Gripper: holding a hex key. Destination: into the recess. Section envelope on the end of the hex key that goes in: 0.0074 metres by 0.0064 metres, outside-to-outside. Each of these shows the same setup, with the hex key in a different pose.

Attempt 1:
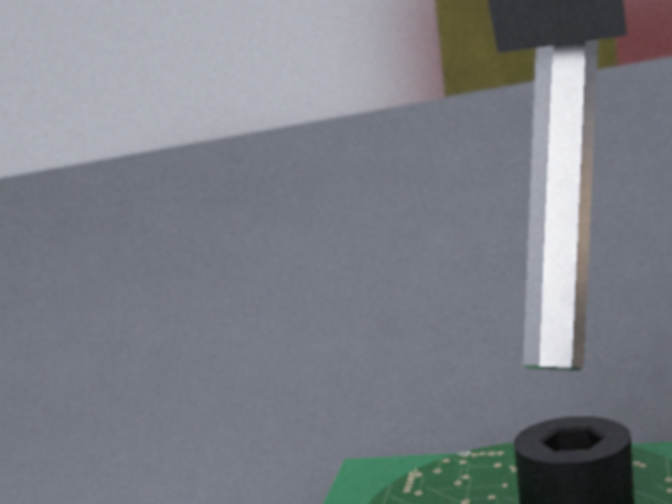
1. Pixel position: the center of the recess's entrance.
[572, 438]
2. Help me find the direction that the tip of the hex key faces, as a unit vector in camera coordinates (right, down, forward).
[-0.04, 1.00, 0.03]
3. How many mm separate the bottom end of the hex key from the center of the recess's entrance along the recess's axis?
9.8 mm

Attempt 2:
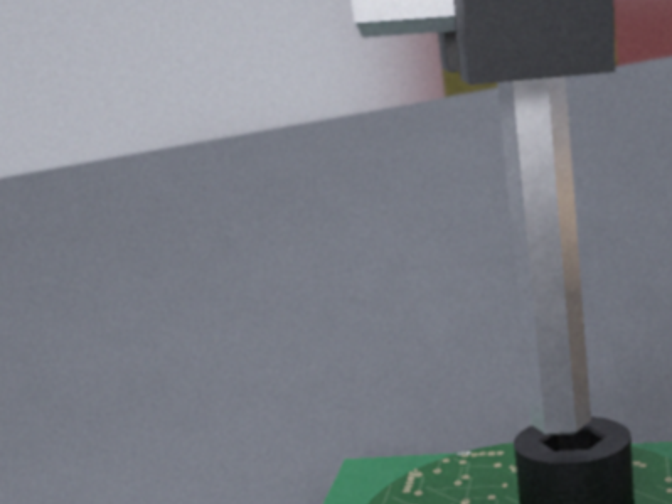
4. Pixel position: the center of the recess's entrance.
[572, 438]
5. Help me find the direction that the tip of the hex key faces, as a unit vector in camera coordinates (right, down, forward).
[0.07, 0.92, 0.38]
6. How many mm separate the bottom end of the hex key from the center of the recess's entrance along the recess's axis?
3.4 mm

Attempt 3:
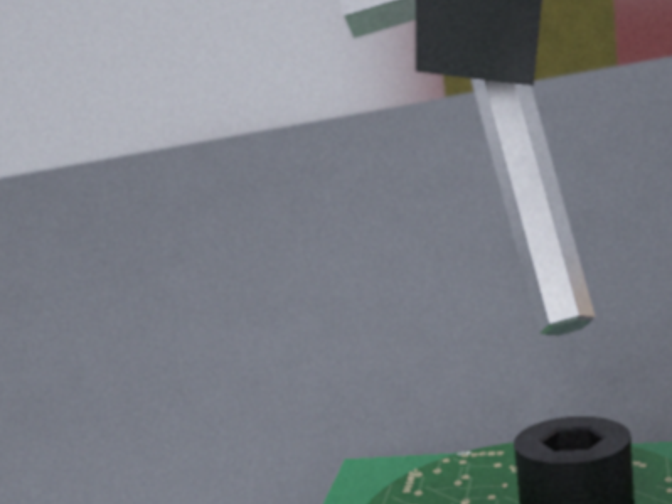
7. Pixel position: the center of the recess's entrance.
[572, 438]
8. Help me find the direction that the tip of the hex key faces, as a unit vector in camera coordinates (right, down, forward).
[0.26, 0.95, -0.18]
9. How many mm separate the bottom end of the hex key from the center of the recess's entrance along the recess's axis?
12.4 mm

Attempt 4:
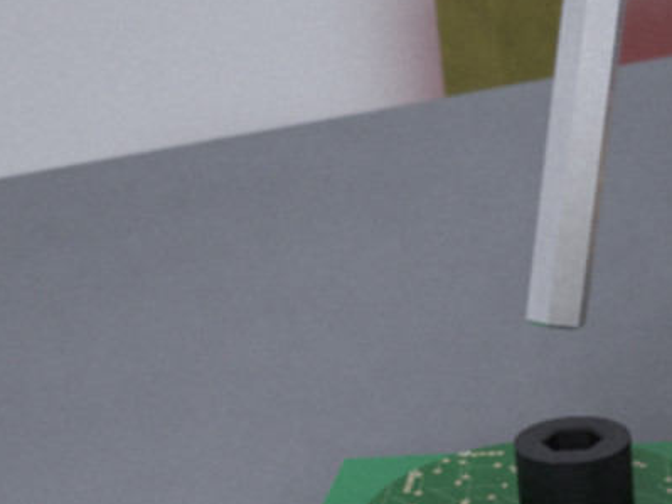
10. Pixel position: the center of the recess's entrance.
[572, 438]
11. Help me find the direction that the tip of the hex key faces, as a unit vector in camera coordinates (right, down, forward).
[-0.13, 0.98, 0.17]
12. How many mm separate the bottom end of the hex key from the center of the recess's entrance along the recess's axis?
15.5 mm

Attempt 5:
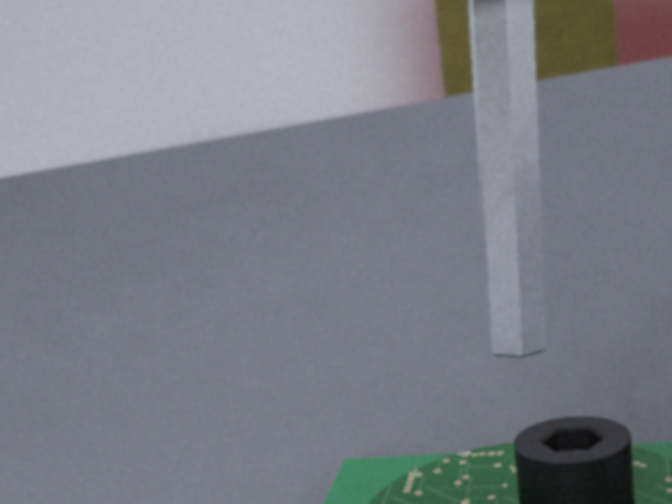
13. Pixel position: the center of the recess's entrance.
[572, 438]
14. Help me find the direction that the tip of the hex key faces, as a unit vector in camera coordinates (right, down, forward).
[0.02, 0.94, 0.34]
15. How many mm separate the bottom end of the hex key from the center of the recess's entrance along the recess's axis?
13.4 mm

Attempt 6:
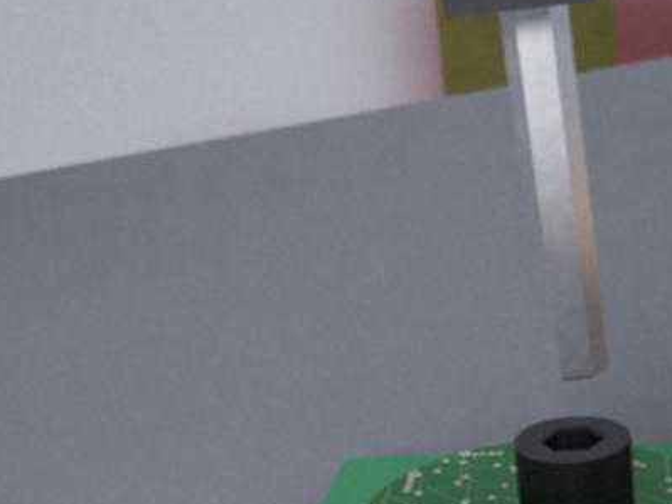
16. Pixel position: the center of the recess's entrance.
[572, 438]
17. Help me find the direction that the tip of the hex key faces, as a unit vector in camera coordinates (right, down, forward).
[0.11, 0.93, 0.36]
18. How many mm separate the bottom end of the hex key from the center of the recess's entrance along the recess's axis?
10.1 mm

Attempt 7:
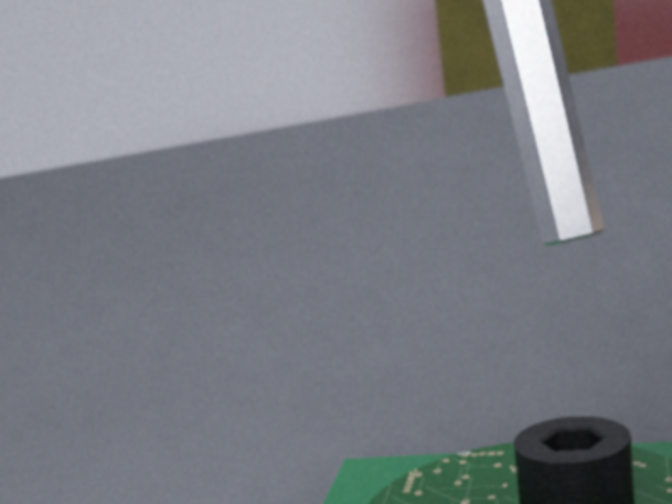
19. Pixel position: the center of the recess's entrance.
[572, 438]
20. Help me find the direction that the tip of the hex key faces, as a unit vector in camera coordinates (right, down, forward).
[0.23, 0.96, 0.17]
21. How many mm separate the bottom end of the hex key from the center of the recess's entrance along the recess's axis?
26.0 mm

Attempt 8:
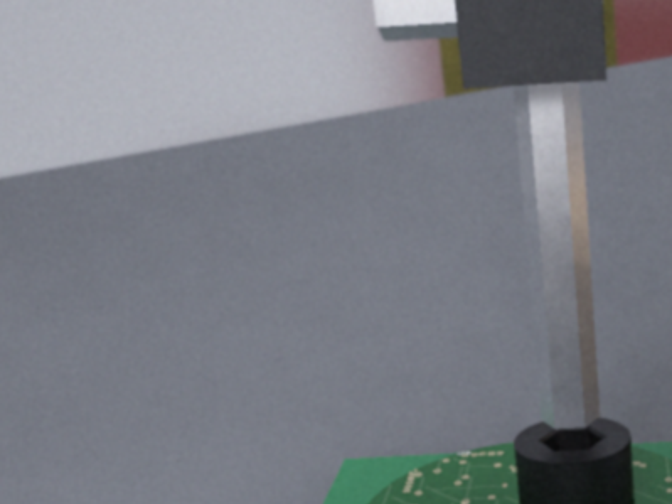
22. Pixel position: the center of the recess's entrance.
[572, 438]
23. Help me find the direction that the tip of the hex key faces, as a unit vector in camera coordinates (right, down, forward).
[0.06, 0.93, 0.37]
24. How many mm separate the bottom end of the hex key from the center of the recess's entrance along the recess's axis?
2.3 mm
